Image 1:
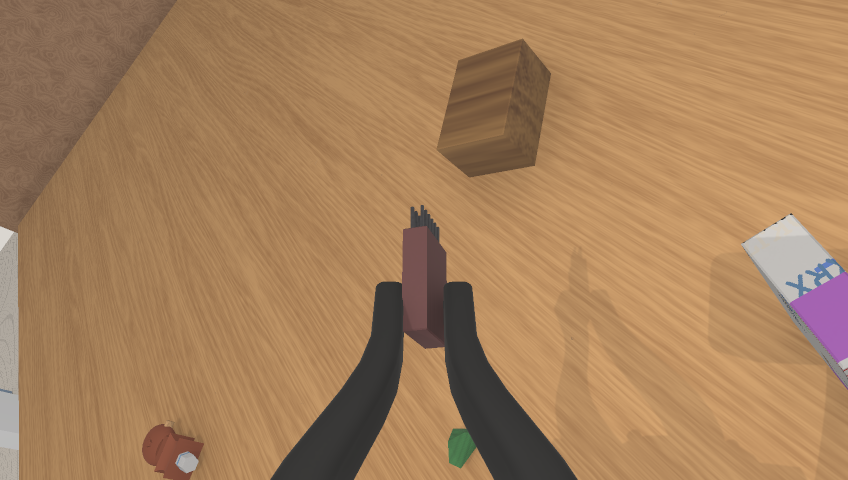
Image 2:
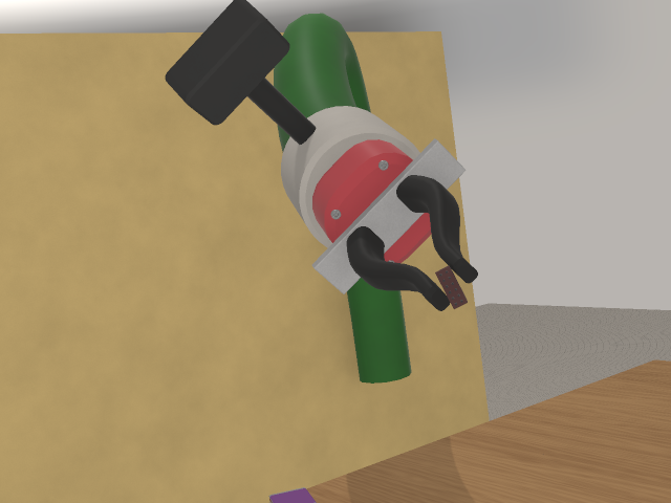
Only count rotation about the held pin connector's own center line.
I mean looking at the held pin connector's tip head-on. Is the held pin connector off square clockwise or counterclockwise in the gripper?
Clockwise
